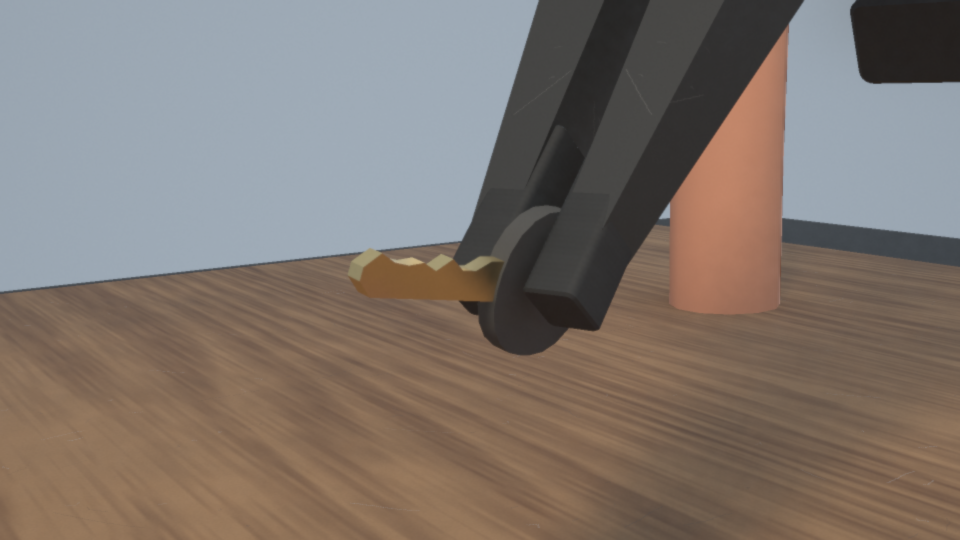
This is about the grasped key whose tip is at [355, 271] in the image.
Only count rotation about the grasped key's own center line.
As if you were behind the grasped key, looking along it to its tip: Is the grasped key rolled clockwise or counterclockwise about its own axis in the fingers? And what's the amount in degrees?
13.7° counterclockwise
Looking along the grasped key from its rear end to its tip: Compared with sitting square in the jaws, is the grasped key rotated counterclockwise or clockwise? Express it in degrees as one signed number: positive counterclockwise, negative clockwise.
+13.7
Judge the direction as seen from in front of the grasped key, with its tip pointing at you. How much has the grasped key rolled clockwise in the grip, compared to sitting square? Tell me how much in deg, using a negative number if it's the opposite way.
+13.7
